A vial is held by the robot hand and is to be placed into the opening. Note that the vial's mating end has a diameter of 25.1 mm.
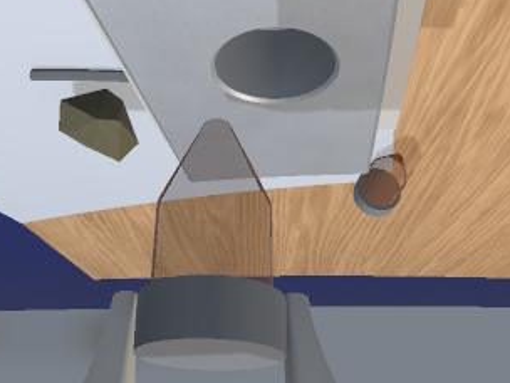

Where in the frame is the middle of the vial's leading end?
(217, 126)
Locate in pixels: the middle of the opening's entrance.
(275, 69)
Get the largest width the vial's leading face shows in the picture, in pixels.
26
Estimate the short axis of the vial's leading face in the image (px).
16
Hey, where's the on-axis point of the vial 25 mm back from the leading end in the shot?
(214, 218)
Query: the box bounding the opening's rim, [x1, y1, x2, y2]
[214, 30, 335, 101]
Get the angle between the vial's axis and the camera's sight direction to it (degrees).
53
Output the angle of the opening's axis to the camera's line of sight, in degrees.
52
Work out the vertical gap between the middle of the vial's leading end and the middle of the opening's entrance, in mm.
8.6
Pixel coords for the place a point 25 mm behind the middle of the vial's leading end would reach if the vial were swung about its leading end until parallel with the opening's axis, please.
(216, 222)
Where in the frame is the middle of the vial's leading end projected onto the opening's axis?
(277, 99)
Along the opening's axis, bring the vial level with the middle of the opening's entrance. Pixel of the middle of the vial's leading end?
(217, 97)
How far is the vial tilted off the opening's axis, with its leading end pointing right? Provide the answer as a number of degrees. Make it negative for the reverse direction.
1
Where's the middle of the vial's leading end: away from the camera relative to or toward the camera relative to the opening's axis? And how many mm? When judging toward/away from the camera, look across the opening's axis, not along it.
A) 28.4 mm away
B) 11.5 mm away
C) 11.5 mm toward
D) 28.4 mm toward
B
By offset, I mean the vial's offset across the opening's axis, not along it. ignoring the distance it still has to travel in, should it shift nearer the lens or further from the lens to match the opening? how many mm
nearer the lens, 11.5 mm
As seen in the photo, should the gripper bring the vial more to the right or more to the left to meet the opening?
It should bring it more to the right.
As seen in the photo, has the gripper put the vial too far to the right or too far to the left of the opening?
It has put it too far to the left.
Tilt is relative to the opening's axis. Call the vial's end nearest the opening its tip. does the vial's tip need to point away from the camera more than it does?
no
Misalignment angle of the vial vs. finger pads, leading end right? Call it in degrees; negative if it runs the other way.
1
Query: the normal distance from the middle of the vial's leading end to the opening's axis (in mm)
17.9
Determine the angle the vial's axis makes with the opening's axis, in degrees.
6
